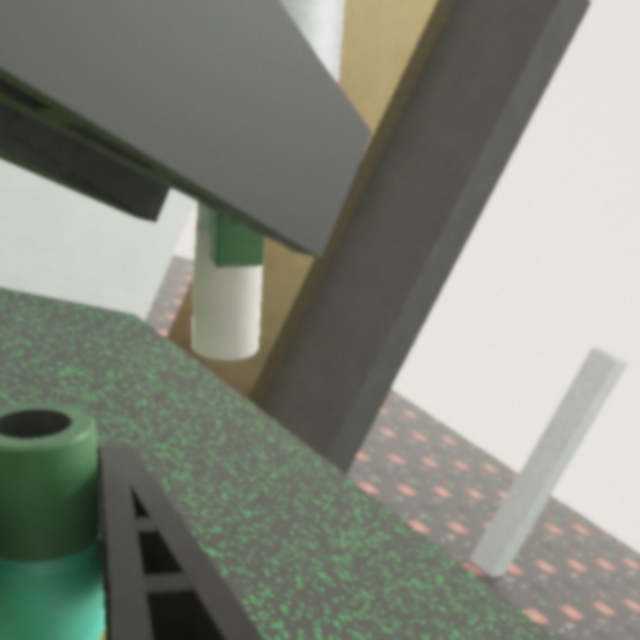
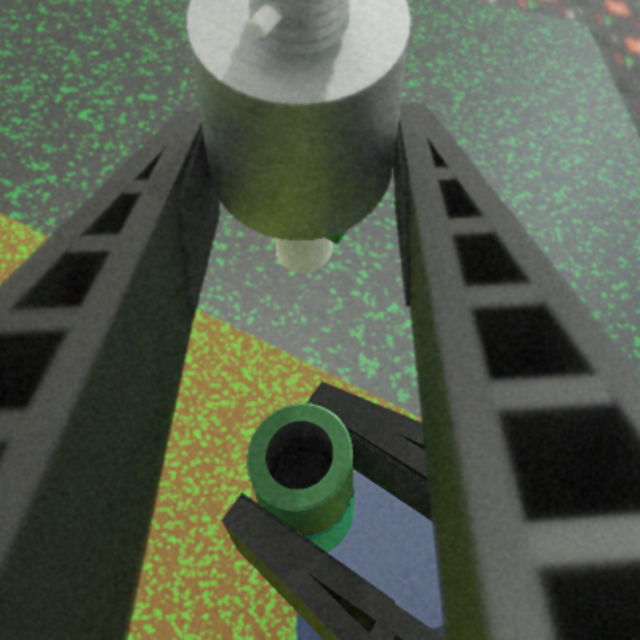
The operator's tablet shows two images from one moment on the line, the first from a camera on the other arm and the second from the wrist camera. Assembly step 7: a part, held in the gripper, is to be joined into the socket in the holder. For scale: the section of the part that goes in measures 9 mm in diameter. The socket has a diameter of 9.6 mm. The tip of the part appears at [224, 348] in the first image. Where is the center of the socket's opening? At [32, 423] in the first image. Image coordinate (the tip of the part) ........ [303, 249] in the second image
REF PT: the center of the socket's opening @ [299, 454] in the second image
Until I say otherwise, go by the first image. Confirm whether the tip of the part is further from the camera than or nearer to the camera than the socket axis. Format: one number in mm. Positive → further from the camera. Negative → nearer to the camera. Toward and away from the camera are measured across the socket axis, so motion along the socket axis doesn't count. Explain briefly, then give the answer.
The first image: tip at [224, 348], socket at [32, 423]
The second image: tip at [303, 249], socket at [299, 454]
Let g be the gap along the axis, d the offset away from the first image's camera, and s the offset to the right in the first image
s ≈ 24.7 mm
In the first image it looks 8.4 mm out along the axis: 0.93 g + 0.37 d - 0.04 s = 8.4
In the second image it looks 6.2 mm across the axis (right is positive): -0.65 d + 0.76 s = 6.2
Solving: g = 2.4 mm, d = 19.3 mm
Final answer: 19.3
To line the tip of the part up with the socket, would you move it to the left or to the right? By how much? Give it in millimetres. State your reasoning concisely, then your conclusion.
Tip at [224, 348], socket at [32, 423]
Gap along the axis ≈ 2.4 mm
Pushed straight in, it lands at [224, 365]
Its miss has a component of 192.9 px to the right
Scale that way ≈ 7.8 px/mm
Offset = 192.9 / 7.8 = 24.7 mm
Final answer: Left, 24.7 mm
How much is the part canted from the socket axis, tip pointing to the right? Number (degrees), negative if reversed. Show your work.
Tip at [224, 348]
10 mm back along its center line: [227, 277]
If it were straight, that would be at [224, 277]
The difference has a component of 2.1 px to the right
At about 7.52 px/mm, that's 2.1 / 7.52 = 0.3 mm
Its back end leans asin(0.3 / 10) = 2° that way, so its tip points to the left
Final answer: -2
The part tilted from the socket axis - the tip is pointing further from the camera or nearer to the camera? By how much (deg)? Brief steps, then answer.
If it were straight, the part would be seen about 72° from end-on
It's seen about 70° from end-on
Its back end leans 72 - 70 = 2° nearer to the camera, so its tip points further from the camera
Final answer: Further, 2°
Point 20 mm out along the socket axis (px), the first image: [20, 258]
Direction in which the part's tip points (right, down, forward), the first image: [-0.02, 0.91, 0.40]
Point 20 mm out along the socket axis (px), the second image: [290, 404]
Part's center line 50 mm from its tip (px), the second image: [300, 46]
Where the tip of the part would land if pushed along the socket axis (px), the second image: [304, 256]
